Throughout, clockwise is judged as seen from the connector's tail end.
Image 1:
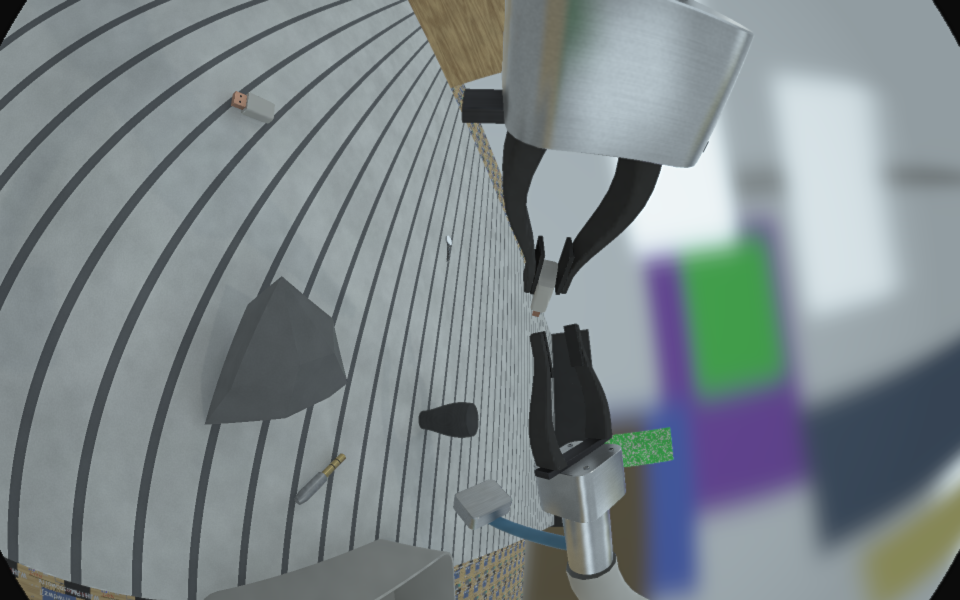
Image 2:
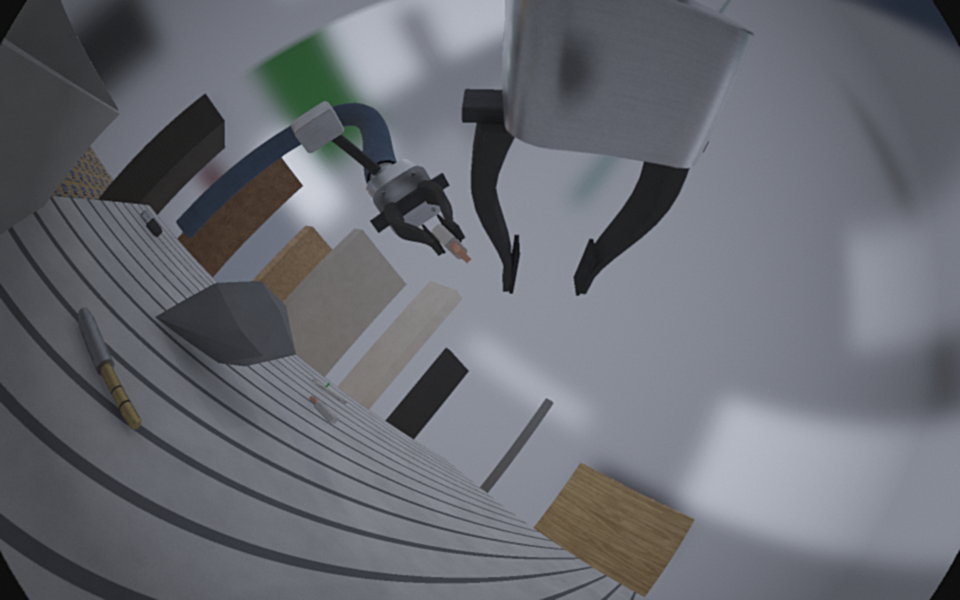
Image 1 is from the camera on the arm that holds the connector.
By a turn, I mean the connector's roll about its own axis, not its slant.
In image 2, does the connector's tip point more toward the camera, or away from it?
toward

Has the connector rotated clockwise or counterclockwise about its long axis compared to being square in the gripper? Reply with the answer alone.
clockwise

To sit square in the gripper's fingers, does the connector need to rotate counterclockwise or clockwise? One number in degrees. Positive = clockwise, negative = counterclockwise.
-13
